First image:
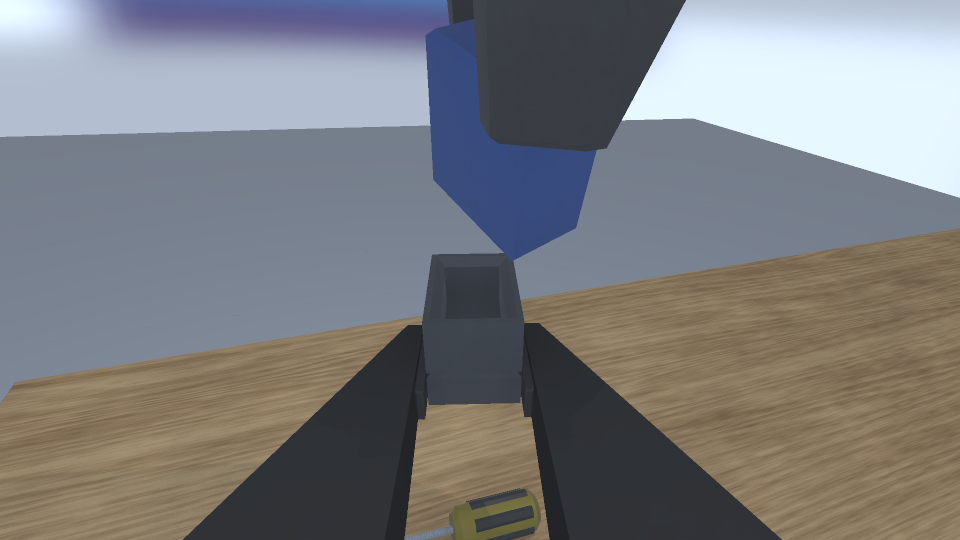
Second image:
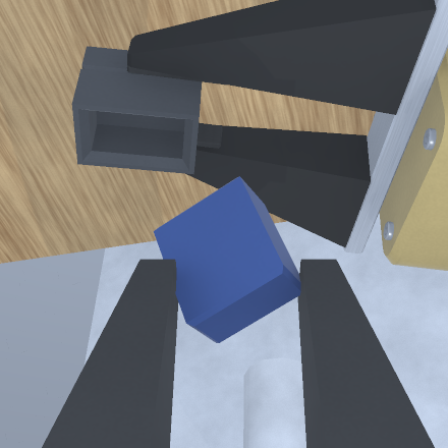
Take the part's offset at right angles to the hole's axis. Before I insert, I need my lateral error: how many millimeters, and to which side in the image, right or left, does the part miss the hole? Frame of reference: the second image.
19 mm, right
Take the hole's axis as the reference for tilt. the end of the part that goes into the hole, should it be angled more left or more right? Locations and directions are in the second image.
right
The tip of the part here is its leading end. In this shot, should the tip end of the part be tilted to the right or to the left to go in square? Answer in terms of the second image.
It should be tilted to the right.
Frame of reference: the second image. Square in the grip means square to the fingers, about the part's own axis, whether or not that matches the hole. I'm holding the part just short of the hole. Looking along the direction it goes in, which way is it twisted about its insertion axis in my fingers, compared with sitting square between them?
Counterclockwise
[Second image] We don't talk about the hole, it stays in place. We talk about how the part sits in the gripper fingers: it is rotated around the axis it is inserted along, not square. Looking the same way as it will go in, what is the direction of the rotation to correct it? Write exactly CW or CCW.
CW
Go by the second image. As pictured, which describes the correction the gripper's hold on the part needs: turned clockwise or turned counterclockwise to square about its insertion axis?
It needs to be turned clockwise.
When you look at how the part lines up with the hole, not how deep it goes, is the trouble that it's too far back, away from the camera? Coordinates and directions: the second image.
No
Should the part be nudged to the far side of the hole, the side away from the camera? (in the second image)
Yes
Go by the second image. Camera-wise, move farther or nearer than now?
Farther
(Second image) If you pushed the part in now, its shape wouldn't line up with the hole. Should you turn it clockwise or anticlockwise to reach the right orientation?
Turn it clockwise.
